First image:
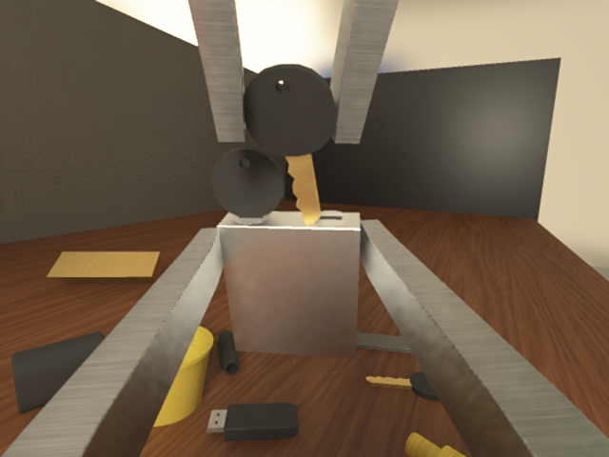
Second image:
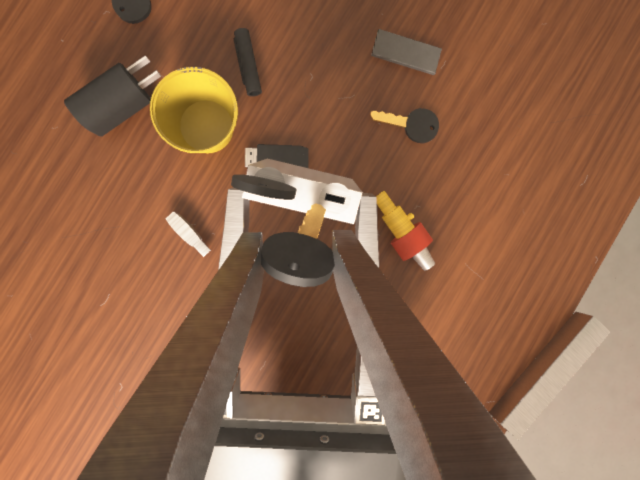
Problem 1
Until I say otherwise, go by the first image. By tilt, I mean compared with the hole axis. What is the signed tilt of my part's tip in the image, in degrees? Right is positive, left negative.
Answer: 6°

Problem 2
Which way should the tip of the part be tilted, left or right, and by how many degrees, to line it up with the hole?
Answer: Left, 6 degrees

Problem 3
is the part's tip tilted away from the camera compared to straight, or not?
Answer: yes

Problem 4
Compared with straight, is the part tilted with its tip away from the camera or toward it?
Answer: It's tilted with its tip away from the camera.

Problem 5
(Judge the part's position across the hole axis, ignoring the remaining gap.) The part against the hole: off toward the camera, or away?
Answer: toward the camera

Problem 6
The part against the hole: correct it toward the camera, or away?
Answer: away

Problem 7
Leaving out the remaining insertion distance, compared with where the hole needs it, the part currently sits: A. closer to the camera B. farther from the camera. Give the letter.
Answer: A

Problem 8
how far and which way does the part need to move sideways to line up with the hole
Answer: 8 mm right

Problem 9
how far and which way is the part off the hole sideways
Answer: 8 mm left

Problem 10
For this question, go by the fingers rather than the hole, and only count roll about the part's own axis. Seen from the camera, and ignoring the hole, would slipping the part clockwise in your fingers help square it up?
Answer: No

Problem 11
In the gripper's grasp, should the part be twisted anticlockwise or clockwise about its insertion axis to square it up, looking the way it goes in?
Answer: Anticlockwise
